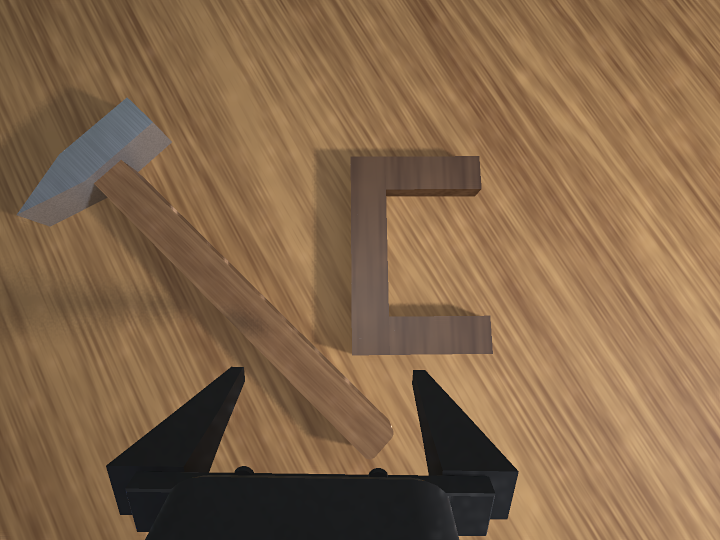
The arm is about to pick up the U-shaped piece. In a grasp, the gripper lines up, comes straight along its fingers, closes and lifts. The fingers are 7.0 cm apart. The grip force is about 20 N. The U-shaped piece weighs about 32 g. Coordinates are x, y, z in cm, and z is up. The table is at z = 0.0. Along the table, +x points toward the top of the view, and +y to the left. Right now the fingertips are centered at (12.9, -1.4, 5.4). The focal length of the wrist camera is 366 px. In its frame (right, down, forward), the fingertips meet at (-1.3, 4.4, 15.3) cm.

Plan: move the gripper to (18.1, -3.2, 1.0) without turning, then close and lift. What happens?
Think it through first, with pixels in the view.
Open fingertips: (305, 268) and (430, 271)
Their height above the table: 1.0 cm
Way in: clear.
The fingers overlap it by 0.4 cm from their tips.
Width at the pads: 2.0 cm
Once gripped, the pads press on it head-on.
Weight: about 32 g
Center of mass: (401, 253)
The pads can hold that.
Answer: It's held firmly, and lifts cleanly.
